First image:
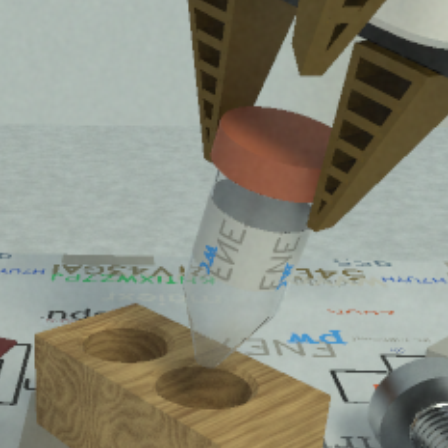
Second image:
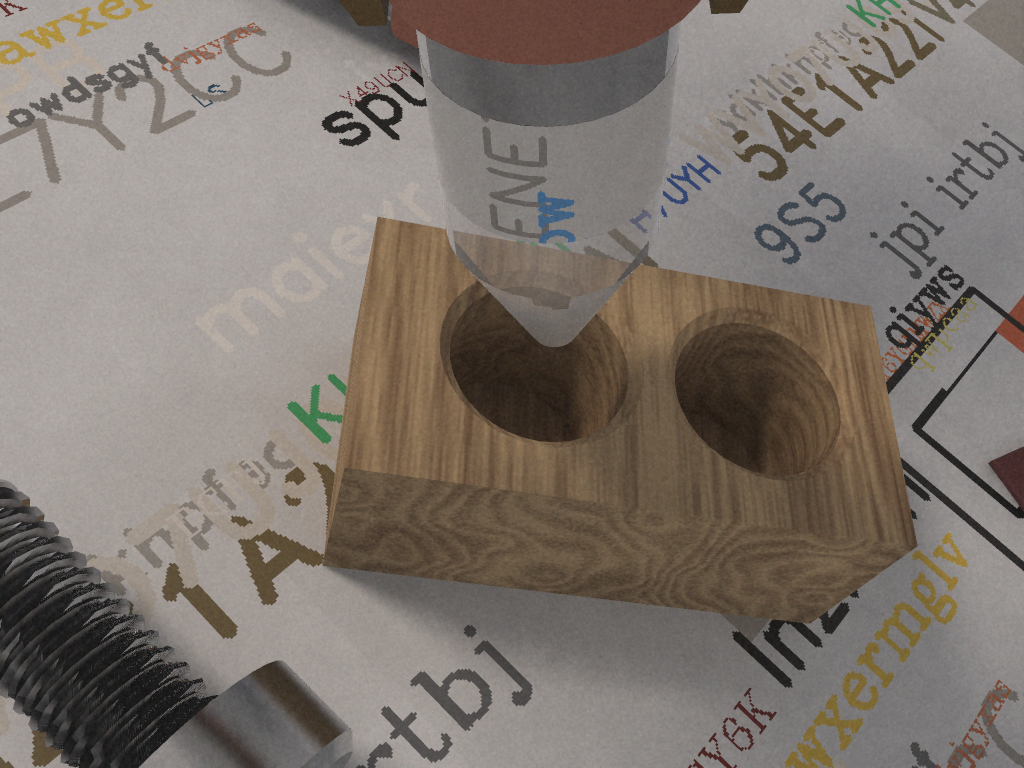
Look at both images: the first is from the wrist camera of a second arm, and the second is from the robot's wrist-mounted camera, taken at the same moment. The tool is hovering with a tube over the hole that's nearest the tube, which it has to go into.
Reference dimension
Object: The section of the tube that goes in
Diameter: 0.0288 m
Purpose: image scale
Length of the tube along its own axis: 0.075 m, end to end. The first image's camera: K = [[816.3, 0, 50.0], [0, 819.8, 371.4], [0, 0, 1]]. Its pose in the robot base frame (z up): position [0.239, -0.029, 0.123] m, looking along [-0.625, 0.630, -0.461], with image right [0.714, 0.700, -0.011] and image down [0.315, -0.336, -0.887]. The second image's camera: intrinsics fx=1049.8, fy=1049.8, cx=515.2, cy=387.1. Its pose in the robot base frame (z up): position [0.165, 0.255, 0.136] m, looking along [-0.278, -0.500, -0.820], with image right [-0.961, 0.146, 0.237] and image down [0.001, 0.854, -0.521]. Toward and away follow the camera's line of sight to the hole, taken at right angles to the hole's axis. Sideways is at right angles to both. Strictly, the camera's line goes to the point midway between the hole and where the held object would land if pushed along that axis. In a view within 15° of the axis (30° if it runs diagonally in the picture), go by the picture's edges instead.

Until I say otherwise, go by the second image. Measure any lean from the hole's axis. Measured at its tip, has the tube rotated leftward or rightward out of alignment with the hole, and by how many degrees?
Rightward, 15°
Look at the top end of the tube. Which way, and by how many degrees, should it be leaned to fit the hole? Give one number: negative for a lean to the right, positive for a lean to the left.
-15°
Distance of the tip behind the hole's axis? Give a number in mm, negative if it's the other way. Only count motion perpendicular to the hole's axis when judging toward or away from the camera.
0
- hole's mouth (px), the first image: (203, 382)
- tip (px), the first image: (206, 360)
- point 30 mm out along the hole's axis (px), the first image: (210, 293)
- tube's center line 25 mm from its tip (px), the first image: (230, 295)
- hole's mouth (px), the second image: (543, 354)
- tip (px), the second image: (554, 328)
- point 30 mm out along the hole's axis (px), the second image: (600, 235)
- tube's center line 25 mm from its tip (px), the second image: (552, 219)
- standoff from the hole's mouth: 8 mm
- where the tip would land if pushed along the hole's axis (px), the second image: (541, 355)
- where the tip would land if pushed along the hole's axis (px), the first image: (204, 382)
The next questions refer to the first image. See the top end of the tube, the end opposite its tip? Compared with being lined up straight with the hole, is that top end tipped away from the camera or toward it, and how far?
Toward the camera, 11 degrees.
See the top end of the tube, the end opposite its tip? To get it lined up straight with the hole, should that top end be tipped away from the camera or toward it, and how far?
Away from the camera, 11 degrees.
